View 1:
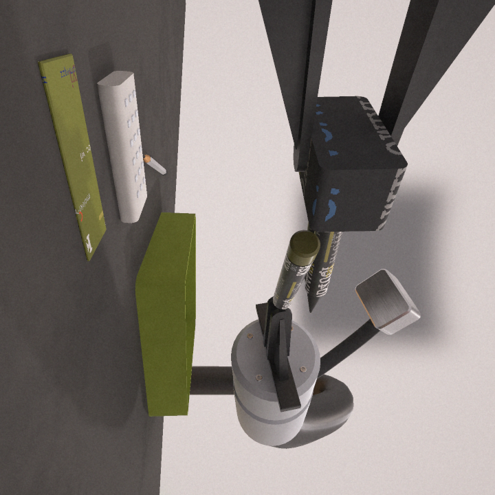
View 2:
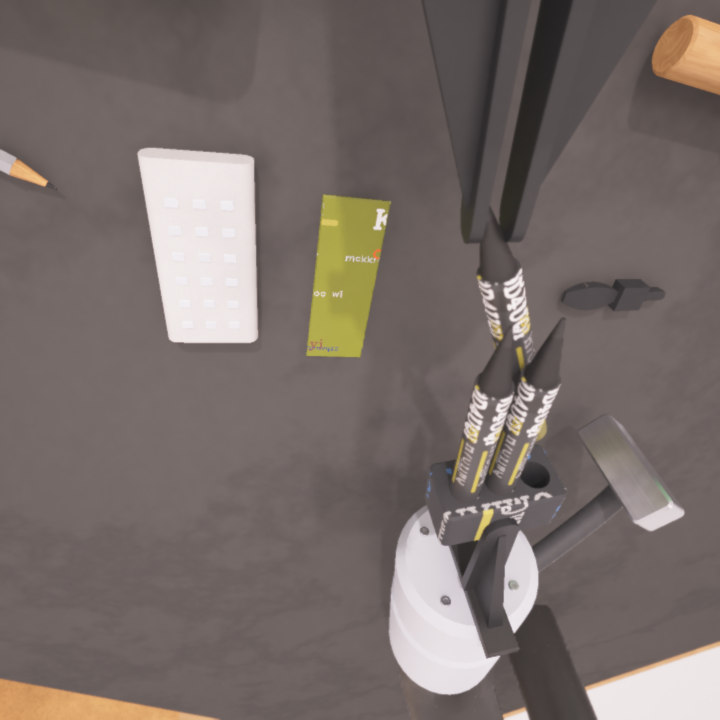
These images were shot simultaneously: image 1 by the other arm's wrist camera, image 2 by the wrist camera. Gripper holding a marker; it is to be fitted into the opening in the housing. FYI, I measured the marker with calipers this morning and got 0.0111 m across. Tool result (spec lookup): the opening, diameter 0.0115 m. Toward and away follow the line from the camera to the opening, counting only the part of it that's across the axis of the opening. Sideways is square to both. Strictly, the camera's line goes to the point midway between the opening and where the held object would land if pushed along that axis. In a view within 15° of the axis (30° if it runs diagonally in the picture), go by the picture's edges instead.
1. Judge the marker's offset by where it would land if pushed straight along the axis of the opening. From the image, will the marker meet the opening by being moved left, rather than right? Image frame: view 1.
No
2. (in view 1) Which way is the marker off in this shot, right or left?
It's off to the left.
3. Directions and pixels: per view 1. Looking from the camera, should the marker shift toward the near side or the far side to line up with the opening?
Far side
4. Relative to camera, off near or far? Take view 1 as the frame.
Near
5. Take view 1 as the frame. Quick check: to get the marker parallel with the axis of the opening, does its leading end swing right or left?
left
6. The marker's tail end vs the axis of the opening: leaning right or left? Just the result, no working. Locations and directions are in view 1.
left
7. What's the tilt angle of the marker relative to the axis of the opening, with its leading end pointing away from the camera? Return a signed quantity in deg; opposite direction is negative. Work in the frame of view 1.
-19
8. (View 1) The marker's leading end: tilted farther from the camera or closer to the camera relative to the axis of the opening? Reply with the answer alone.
closer
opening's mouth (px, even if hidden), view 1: (345, 214)
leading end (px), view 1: (305, 242)
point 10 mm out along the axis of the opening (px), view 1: (339, 235)
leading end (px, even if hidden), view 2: (531, 430)
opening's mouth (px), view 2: (534, 474)
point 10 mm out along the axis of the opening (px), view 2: (541, 460)
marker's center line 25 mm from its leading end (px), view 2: (523, 393)
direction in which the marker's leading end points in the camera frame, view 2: [0.36, 0.61, 0.71]
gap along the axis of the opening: 11.7 mm
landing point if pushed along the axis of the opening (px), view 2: (524, 446)
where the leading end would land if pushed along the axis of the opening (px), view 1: (309, 218)
